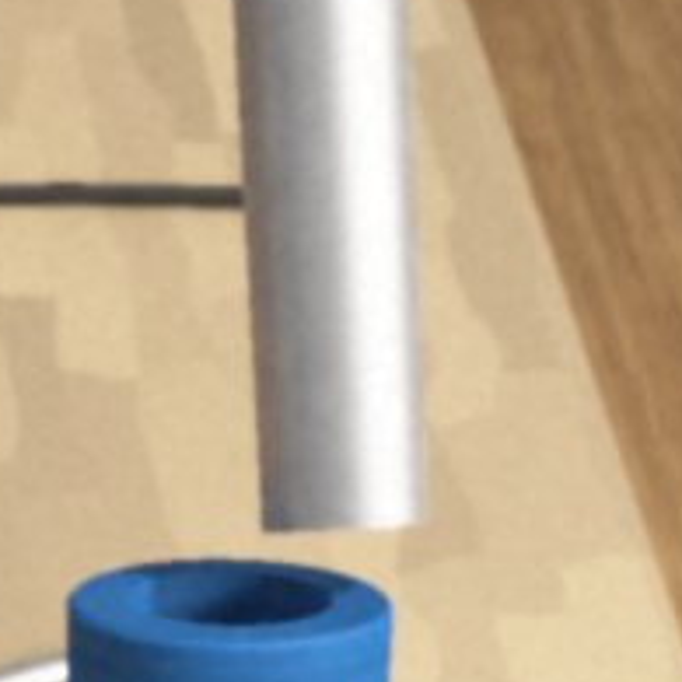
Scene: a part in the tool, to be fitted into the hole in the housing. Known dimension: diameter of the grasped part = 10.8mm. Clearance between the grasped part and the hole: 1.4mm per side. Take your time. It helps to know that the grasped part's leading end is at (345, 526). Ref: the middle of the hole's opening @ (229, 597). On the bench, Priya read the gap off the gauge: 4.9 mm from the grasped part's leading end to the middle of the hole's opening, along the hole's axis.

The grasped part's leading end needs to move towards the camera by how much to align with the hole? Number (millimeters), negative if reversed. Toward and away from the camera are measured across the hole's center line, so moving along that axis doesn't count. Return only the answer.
0.0

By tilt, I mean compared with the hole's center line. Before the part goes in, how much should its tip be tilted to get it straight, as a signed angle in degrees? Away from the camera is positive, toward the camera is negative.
+11°

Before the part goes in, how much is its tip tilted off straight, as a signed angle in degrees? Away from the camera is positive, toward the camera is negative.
-11°

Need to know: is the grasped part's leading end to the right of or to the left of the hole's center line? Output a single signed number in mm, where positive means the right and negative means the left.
+7.3

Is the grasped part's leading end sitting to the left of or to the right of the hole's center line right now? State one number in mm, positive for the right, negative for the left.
+7.3

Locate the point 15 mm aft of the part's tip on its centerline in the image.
(333, 284)

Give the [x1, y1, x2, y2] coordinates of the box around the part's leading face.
[262, 520, 429, 533]

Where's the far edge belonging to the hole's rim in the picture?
(233, 571)

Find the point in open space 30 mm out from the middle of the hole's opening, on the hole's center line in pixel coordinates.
(244, 107)

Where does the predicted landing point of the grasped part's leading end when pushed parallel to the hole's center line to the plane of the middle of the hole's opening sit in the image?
(341, 600)

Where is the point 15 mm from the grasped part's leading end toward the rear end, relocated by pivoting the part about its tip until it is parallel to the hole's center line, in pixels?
(358, 285)

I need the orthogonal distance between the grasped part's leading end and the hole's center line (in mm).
7.3
